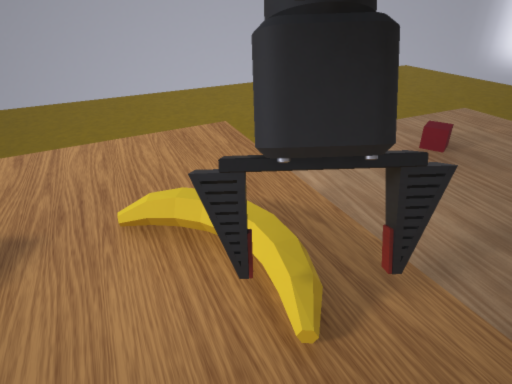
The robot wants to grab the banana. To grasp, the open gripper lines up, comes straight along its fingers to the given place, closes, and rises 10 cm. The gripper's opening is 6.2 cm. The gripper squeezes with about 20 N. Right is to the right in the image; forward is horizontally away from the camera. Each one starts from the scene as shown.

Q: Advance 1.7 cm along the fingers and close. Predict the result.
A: The fingers miss it, and close on air.

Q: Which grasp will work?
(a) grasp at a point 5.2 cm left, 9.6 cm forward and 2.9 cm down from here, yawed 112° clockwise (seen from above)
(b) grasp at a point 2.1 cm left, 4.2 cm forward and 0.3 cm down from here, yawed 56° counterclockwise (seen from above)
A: (a)

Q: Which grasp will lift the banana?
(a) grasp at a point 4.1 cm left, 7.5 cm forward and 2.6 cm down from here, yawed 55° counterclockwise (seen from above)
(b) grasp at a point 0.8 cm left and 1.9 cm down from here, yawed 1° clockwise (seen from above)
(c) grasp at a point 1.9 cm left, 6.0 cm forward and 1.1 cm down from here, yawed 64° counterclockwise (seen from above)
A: (a)
